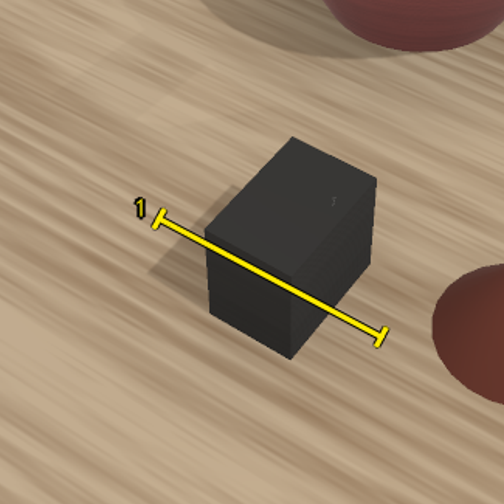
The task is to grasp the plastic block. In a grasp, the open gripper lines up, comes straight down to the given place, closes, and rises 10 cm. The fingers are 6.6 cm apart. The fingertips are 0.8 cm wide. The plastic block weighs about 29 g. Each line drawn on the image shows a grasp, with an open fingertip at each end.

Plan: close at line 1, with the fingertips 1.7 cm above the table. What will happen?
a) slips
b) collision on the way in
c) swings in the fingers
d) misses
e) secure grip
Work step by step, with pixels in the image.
Open fingertips: (159, 218) and (381, 337)
Way in: clear.
The fingers overlap it by 1.6 cm from their tips.
Width at the pads: 2.4 cm
Once gripped, the pads press on it head-on.
Weight: about 29 g
Center of mass: (291, 247), 1.1 cm horizontally from the middle of where it's gripped
The pads can hold that.
Answer: e
